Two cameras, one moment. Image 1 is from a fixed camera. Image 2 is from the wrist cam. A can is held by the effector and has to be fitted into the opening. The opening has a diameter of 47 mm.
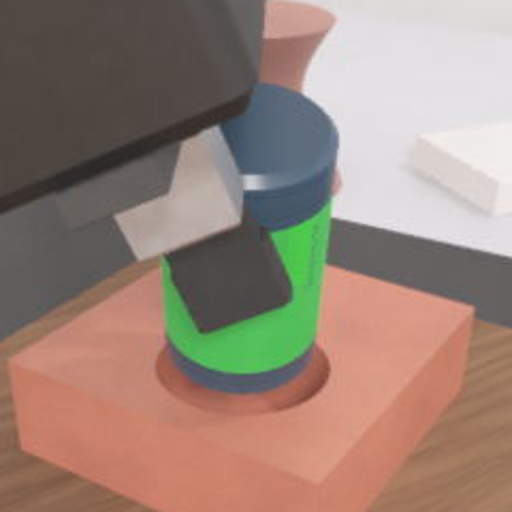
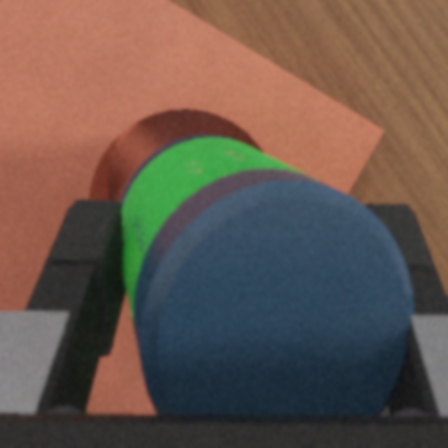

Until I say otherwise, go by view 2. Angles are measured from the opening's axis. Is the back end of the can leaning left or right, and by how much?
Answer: Right, 15°
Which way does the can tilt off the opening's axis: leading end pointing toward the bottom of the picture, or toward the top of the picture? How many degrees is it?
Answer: 1° down
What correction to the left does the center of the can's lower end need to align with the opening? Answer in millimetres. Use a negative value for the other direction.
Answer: +5.1
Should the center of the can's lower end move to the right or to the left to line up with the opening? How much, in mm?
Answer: 5.1 mm left
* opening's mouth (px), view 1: (242, 364)
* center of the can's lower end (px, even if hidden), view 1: (240, 343)
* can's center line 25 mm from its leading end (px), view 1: (243, 269)
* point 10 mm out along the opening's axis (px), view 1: (243, 332)
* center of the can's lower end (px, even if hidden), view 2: (201, 217)
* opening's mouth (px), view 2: (183, 204)
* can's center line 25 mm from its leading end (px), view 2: (224, 247)
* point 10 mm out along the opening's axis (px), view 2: (179, 215)
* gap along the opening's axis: 9.7 mm
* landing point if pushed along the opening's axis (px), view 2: (204, 207)
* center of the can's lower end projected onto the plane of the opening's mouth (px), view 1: (240, 374)
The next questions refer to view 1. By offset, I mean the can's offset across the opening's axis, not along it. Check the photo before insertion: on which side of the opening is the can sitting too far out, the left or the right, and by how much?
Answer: The left, 0.7 mm
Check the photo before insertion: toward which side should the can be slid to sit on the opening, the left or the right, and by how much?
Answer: The right, 0.7 mm
